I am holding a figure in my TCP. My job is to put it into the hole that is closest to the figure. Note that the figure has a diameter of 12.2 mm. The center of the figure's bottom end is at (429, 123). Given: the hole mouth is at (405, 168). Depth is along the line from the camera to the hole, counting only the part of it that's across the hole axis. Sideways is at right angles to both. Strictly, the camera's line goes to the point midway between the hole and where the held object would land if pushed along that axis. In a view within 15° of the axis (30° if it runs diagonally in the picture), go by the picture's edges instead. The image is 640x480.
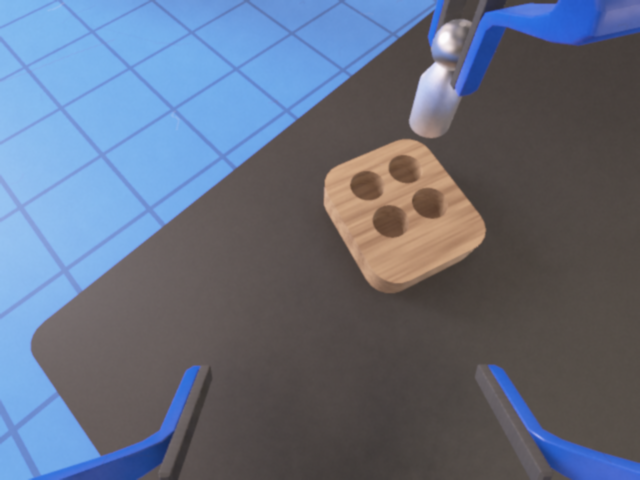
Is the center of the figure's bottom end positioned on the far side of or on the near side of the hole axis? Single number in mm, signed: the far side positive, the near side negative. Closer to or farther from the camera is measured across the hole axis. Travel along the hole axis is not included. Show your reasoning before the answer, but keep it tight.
Leading end at (429, 123), hole at (405, 168)
Gap along the axis ≈ 23.9 mm
Pushed straight in, it lands at (410, 168)
Its miss has a component of 2.4 px to the far side
Scale that way ≈ 2.2 px/mm
Offset = 2.4 / 2.2 = 1.1 mm
Final answer: +1.1
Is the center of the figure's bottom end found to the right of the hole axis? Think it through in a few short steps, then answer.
Leading end at (429, 123), hole at (405, 168)
Gap along the axis ≈ 23.9 mm
Pushed straight in, it lands at (410, 168)
Its miss has a component of 4.2 px right
Scale that way ≈ 2.71 px/mm
Offset = 4.2 / 2.71 = 1.5 mm
Final answer: Yes
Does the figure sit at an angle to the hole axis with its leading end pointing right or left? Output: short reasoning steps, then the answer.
Leading end at (429, 123)
30 mm back along its center line: (459, 33)
If it were straight, that would be at (466, 33)
The difference has a component of 6.8 px left
At about 4.36 px/mm, that's 6.8 / 4.36 = 1.6 mm
Its tail end leans asin(1.6 / 30) = 3° that way, so its leading end points right
Final answer: Right
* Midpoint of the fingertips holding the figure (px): (449, 68)
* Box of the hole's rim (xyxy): [388, 154, 422, 183]
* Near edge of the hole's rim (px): (399, 182)
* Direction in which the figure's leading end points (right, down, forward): [0.06, 0.41, 0.91]
